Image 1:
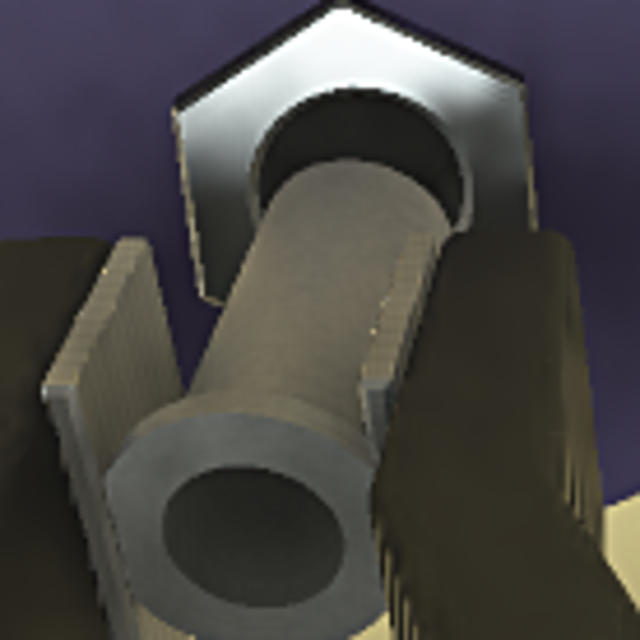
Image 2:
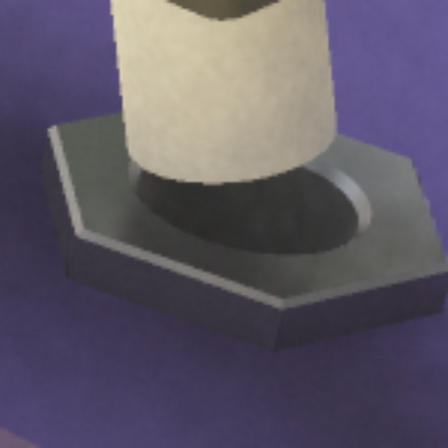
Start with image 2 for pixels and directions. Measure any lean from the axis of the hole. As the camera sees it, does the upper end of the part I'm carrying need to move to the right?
Yes
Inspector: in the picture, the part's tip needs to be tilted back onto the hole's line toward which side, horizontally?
Left
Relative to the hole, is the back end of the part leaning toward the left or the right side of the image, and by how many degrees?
Toward the left side, 16 degrees
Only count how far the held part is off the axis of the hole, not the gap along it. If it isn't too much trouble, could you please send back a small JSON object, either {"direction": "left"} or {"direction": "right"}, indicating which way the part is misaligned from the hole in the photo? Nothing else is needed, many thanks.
{"direction": "left"}
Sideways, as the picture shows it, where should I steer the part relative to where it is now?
Further right
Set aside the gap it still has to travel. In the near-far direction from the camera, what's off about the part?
It's too near the camera.
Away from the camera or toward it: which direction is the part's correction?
Away from the camera.
